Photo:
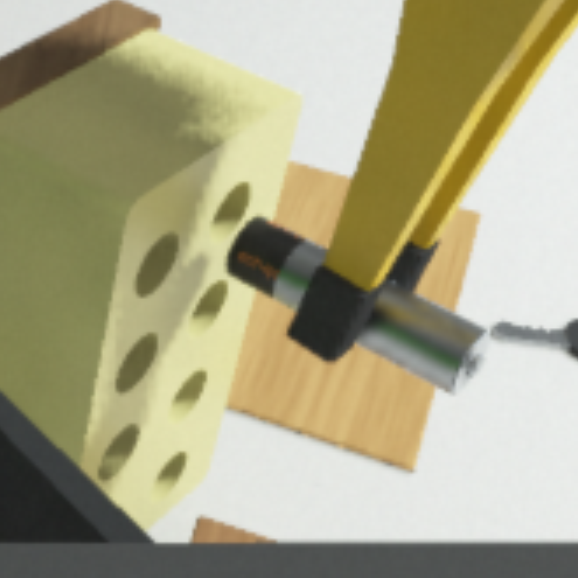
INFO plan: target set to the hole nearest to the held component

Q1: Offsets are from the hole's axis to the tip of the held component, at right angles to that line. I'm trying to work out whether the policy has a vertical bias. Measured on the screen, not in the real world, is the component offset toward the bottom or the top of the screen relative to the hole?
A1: Bottom
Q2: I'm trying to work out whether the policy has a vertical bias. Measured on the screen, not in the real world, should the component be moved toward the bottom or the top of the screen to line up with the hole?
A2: Top
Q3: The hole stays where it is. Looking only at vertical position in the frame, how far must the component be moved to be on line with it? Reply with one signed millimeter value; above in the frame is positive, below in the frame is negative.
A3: +4.8 mm
